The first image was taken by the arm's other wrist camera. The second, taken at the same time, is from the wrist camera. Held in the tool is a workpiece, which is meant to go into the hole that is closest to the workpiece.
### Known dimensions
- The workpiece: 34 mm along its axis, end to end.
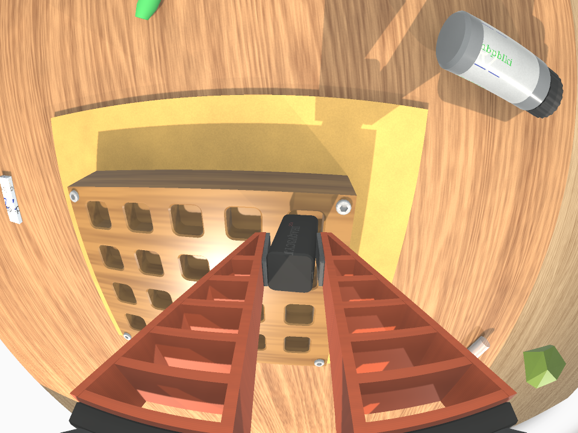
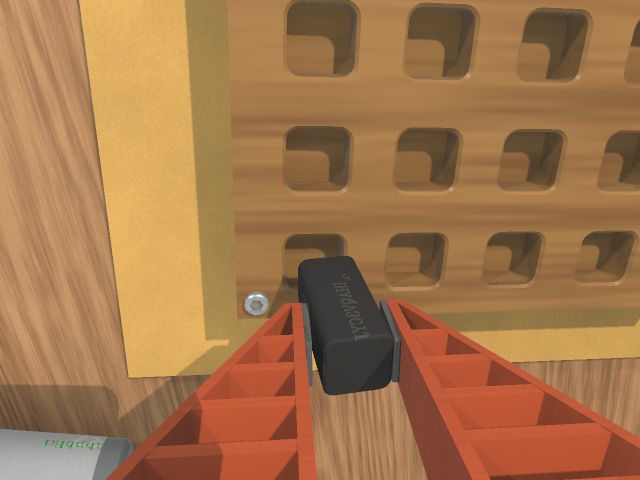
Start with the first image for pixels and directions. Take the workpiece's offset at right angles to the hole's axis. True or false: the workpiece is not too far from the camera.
True

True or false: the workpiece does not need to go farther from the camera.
False

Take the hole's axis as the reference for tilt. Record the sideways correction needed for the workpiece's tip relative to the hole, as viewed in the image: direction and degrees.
Left, 4.8°

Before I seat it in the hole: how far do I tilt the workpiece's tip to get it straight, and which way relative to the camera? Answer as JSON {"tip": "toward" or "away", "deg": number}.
{"tip": "toward", "deg": 4.7}

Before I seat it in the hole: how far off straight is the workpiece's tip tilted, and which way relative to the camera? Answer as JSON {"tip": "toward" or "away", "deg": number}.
{"tip": "away", "deg": 4.7}

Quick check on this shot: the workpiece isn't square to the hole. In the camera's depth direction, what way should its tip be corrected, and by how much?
Toward the camera, 4.7°

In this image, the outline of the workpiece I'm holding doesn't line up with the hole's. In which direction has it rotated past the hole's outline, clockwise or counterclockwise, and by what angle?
Counterclockwise, 2.1°.

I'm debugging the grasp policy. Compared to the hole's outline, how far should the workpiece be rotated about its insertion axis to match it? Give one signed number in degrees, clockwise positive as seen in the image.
2.1°

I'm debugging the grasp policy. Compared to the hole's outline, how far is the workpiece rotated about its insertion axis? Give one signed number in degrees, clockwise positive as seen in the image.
-2.1°

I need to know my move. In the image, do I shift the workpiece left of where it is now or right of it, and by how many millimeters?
Right of it, 2.3 mm

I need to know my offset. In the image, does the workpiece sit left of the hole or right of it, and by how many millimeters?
Left of it, 2.3 mm
